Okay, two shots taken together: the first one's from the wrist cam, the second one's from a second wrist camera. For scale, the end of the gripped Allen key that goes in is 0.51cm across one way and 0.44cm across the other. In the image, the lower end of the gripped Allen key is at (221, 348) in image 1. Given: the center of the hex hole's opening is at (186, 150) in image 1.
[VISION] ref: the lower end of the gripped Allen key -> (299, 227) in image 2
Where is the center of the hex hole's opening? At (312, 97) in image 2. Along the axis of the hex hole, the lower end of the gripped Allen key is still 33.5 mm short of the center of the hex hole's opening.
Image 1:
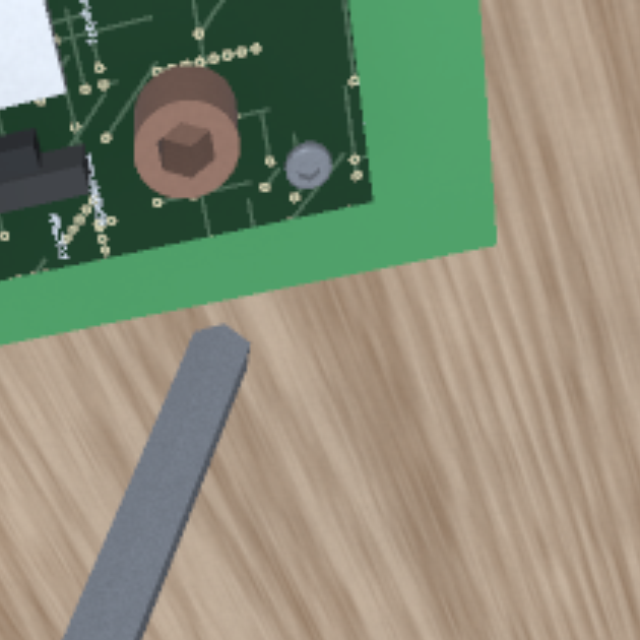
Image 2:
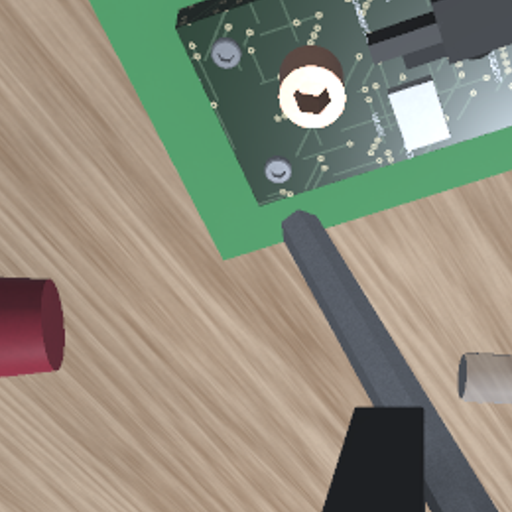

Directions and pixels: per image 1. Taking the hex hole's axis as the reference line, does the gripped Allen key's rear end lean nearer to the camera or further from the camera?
Further
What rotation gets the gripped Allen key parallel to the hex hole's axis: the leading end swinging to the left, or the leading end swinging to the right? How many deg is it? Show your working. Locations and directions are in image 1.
Leading end at (221, 348)
30 mm back along its center line: (114, 610)
If it were straight, that would be at (233, 604)
The difference has a component of 119.7 px to the left
At about 15.3 px/mm, that's 119.7 / 15.3 = 7.8 mm
Its rear end leans asin(7.8 / 30) = 15° that way, so its leading end points to the right
So: Left, 15°
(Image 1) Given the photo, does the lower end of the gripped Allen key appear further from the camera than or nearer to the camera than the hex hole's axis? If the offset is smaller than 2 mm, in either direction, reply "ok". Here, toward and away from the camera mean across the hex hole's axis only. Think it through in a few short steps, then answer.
Image 1: leading end at (221, 348), hex hole at (186, 150)
Image 2: leading end at (299, 227), hex hole at (312, 97)
Let g be the gap along the axis, d the offset away from image 1's camera, and s the offset to the right in image 1
s ≈ 2.3 mm
In image 1 it looks 14.7 mm out along the axis: 0.45 g + 0.89 d - 0.01 s = 14.7
In image 2 it looks 15.3 mm out along the axis: 0.43 g - 0.89 d + 0.17 s = 15.3
Solving: g = 33.7 mm, d = -0.5 mm
So: ok
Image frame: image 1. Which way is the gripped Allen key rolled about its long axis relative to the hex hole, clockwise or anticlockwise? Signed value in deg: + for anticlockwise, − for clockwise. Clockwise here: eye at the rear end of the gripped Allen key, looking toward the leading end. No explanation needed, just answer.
-17
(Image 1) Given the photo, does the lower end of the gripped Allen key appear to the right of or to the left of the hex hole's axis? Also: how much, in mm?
Right, 2.3 mm
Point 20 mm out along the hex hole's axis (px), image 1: (189, 265)
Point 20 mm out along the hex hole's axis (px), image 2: (314, 166)
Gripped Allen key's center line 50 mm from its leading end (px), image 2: (441, 471)
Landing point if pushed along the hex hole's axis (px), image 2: (297, 103)
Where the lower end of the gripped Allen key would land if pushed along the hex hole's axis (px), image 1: (211, 143)
